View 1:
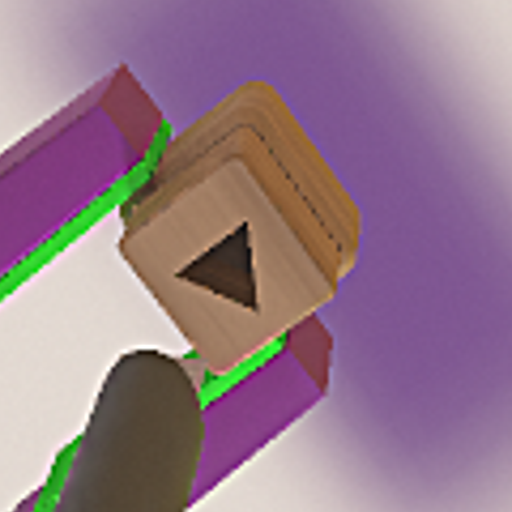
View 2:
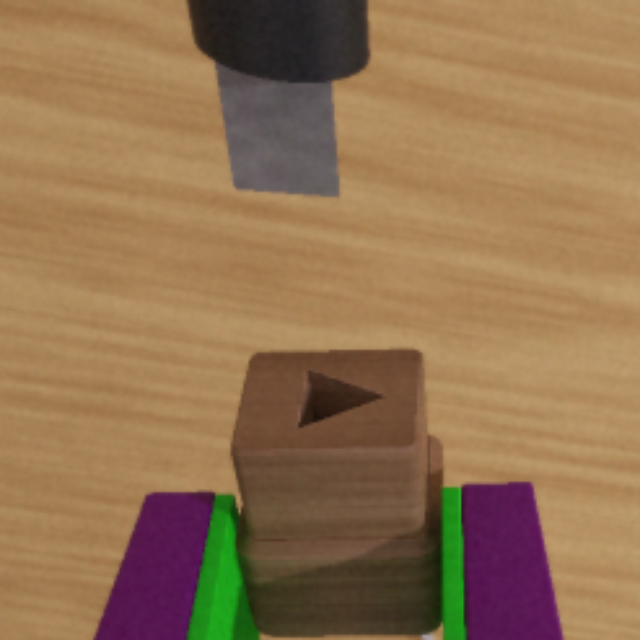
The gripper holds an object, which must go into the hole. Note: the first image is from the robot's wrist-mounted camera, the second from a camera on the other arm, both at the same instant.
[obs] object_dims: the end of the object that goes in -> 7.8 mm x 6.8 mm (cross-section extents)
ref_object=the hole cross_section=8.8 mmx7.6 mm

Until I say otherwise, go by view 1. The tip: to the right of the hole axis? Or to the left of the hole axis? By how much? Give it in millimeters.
left, 2.2 mm

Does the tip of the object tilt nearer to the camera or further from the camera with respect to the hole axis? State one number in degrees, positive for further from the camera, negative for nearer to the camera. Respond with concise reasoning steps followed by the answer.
If it were straight, the object would be seen about 22° from end-on
It's seen about 25° from end-on
Its rear end leans 25 - 22 = 3° further from the camera, so its tip points nearer to the camera
Answer: -3

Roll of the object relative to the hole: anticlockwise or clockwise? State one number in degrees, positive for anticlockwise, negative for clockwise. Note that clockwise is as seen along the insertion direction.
-38

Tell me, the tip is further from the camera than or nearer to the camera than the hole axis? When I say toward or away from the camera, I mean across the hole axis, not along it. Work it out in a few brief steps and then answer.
View 1: tip at (165, 379), hole at (226, 269)
View 2: tip at (294, 178), hole at (330, 396)
Let g be the gap along the axis, d the offset away from view 1's camera, and s the offset to the right in view 1
s ≈ -2.2 mm
In view 1 it looks 10.4 mm out along the axis: 0.32 g + 0.95 d + 0.02 s = 10.4
In view 2 it looks 15.8 mm out along the axis: 0.8 g - 0.54 d + 0.25 s = 15.8
Solving: g = 22.7 mm, d = 3.3 mm
Answer: further

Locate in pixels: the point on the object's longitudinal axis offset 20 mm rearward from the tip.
(131, 484)

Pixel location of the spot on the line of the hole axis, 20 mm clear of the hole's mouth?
(204, 341)

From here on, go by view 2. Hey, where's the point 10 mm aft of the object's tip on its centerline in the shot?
(279, 35)

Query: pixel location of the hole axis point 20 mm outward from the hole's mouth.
(302, 186)

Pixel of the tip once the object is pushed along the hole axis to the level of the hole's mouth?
(327, 425)

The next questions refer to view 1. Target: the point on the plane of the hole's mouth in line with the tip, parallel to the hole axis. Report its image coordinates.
(194, 295)

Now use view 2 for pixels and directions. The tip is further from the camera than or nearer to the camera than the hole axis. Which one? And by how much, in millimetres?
nearer, 4.0 mm

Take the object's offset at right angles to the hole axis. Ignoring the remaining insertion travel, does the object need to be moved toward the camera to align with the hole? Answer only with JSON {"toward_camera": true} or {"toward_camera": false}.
{"toward_camera": false}
